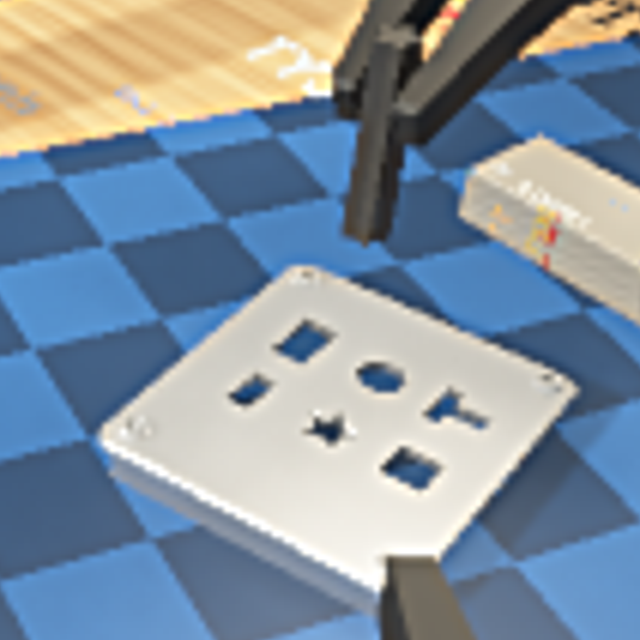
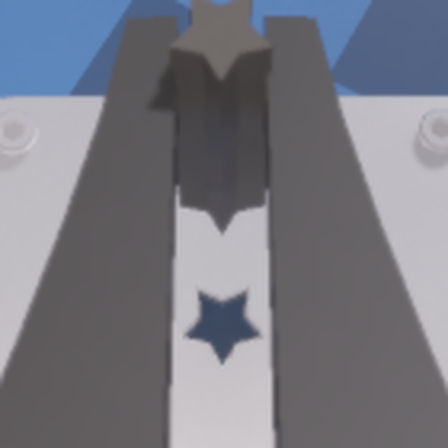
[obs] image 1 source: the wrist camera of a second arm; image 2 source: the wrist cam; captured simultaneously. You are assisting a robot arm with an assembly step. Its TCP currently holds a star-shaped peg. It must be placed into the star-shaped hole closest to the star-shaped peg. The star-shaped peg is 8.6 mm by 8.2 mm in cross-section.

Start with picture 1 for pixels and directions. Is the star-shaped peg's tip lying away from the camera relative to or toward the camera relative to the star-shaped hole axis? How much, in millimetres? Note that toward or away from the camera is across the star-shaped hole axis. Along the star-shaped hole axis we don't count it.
Toward, 0.1 mm
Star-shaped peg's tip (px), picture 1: [363, 234]
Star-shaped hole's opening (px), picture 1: [329, 428]
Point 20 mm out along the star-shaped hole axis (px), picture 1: [344, 346]
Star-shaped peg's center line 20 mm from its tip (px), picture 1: [381, 132]
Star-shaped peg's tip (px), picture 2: [222, 193]
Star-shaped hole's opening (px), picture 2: [222, 323]
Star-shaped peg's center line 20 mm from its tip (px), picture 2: [221, 114]
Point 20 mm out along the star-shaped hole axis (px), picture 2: [222, 271]
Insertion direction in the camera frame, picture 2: [-0.02, 0.51, 0.86]
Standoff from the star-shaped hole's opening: 44.6 mm
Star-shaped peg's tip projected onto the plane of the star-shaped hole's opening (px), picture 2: [222, 322]
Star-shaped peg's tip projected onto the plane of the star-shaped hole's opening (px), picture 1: [329, 428]
